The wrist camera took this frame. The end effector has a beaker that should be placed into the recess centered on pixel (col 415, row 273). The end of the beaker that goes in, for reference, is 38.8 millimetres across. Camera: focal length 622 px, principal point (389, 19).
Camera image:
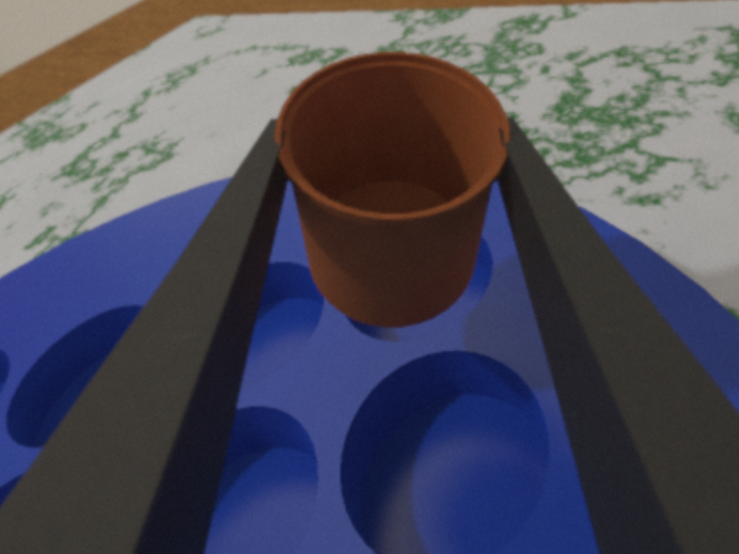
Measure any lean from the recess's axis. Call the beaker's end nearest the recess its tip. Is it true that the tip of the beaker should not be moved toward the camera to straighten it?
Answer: No
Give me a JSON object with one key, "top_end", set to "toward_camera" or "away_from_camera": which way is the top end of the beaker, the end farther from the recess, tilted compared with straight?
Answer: {"top_end": "toward_camera"}
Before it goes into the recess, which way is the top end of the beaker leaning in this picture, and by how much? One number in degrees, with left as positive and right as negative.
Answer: -12.6°
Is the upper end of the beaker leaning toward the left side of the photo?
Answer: No
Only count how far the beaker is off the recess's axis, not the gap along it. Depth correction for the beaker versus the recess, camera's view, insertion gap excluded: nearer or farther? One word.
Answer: farther
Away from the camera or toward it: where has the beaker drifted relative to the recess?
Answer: Toward it
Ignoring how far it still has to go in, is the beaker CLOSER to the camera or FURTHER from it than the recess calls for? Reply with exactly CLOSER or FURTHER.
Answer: CLOSER
